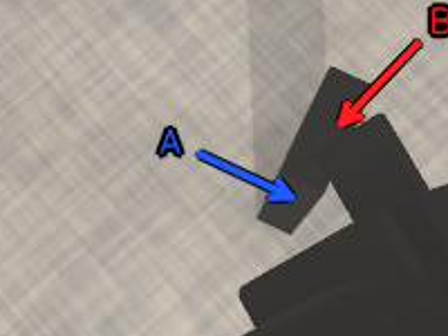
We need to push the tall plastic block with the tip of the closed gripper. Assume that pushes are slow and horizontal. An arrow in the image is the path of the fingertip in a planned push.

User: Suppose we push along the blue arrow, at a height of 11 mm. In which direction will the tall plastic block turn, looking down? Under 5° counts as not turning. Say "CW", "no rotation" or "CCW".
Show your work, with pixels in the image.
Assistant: The push goes from (200, 154) to (290, 196).
In the image, it goes mostly right.
The center of mass is at (308, 159). Projected to the push's height, it's at (296, 179).
The push's line passes below the center of mass.
Pushing right, below the center of mass, turns it counterclockwise.
Answer: CCW
